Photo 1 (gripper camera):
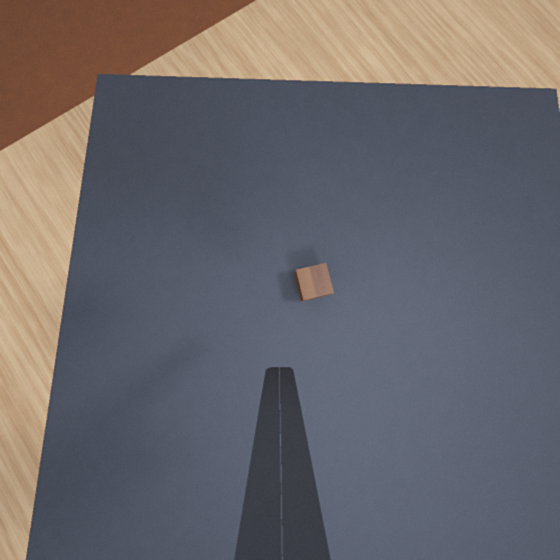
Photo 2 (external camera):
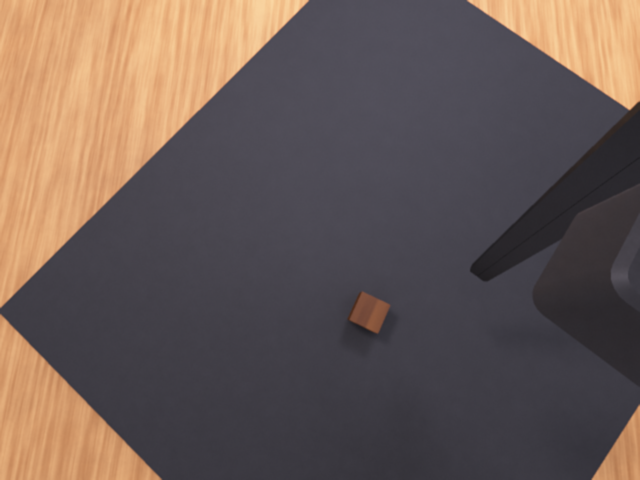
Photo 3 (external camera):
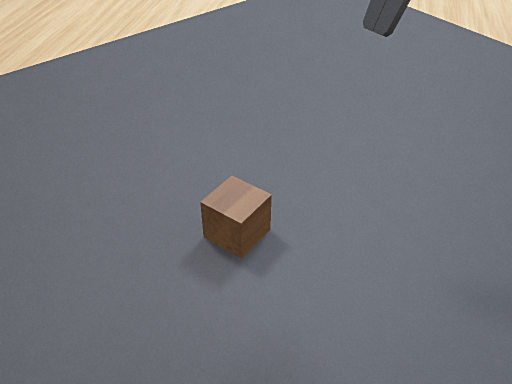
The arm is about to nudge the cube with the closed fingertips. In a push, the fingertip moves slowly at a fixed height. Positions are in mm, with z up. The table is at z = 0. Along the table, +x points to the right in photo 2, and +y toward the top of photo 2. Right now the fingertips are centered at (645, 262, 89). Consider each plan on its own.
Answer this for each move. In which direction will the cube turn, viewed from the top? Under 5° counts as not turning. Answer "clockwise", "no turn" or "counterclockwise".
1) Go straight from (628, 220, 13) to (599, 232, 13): clockwise
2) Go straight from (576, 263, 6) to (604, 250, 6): clockwise
